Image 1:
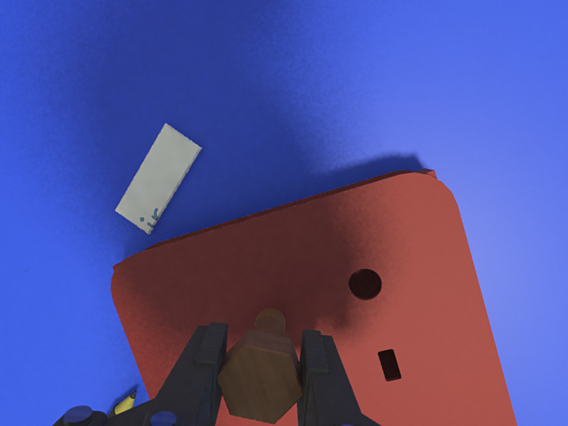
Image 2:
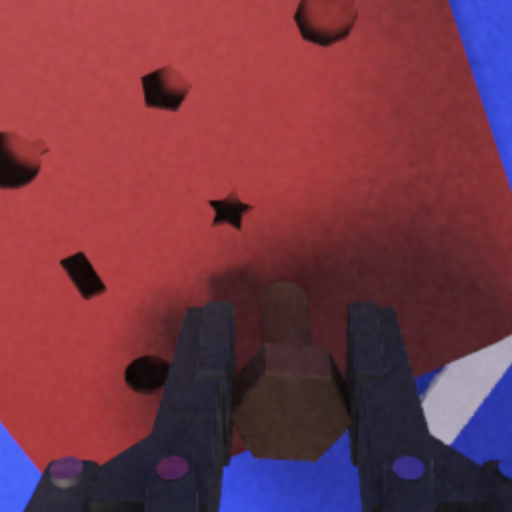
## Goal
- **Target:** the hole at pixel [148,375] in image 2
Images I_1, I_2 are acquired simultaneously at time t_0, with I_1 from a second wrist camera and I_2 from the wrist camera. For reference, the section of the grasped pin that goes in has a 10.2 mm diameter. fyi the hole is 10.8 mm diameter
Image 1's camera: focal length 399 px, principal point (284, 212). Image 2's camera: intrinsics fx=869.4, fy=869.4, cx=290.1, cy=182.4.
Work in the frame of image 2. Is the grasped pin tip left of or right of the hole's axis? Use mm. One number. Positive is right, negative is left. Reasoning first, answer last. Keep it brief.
Tip at (283, 300), hole at (148, 375)
Gap along the axis ≈ 0.6 mm
Pushed straight in, it lands at (282, 298)
Its miss has a component of 142.0 px right
Scale that way ≈ 4.61 px/mm
Offset = 142.0 / 4.61 = 30.8 mm
Final answer: 30.8
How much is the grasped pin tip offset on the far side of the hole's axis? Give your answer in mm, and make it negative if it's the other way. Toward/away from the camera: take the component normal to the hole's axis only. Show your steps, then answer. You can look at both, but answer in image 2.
Image 2: tip at (283, 300), hole at (148, 375)
Image 1: tip at (270, 321), hole at (365, 284)
Let g be the gap along the axis, d the offset away from image 2's camera, and s the offset to the right in image 2
s ≈ 30.8 mm
In image 2 it looks -14.6 mm out along the axis: 0.62 g + 0.78 d - 0.1 s = -14.6
In image 1 it looks 7.7 mm out along the axis: 0.33 g - 0.92 d - 0.22 s = 7.7
Solving: g = 0.8 mm, d = -15.4 mm
Final answer: -15.4
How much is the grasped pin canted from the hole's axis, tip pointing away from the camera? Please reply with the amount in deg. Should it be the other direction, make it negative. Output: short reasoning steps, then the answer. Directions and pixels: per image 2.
If it were straight, the grasped pin would be seen about 35° from end-on
It's seen about 34° from end-on
Its back end leans 35 - 34 = 1° closer to the camera, so its tip points farther from the camera
Final answer: 1
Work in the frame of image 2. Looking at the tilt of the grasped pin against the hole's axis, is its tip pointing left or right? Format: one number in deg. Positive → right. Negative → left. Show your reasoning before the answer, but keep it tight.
Tip at (283, 300)
30 mm back along its center line: (290, 392)
If it were straight, that would be at (305, 391)
The difference has a component of 15.9 px left
At about 5.39 px/mm, that's 15.9 / 5.39 = 2.9 mm
Its back end leans asin(2.9 / 30) = 6° that way, so its tip points right
Final answer: 6
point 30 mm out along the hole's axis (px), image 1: (372, 323)
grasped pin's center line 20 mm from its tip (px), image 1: (265, 351)
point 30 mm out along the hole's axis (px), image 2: (149, 475)
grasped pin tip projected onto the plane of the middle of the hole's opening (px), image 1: (270, 320)
